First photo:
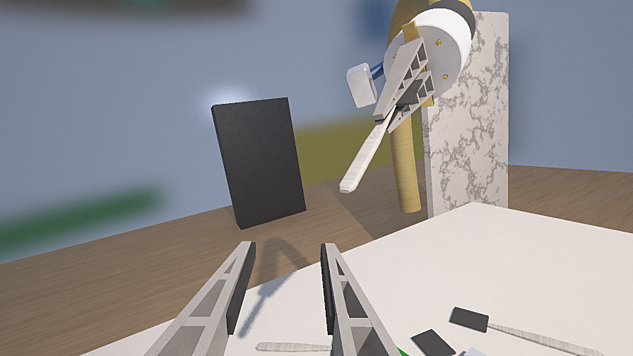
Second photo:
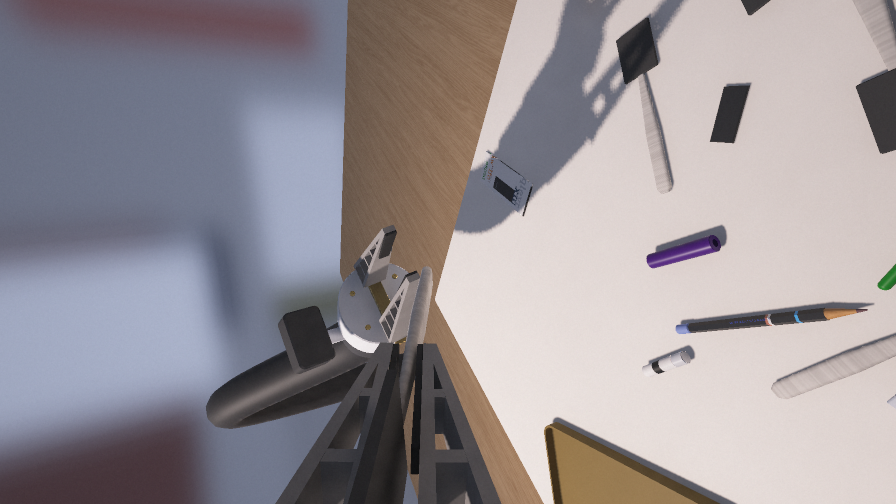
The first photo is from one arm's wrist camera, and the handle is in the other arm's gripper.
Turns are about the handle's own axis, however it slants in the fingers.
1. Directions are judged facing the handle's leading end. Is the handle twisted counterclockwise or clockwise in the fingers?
clockwise
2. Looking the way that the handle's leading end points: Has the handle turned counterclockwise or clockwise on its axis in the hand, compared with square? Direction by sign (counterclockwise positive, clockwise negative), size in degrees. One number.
5
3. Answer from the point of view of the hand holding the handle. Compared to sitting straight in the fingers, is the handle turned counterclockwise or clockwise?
counterclockwise
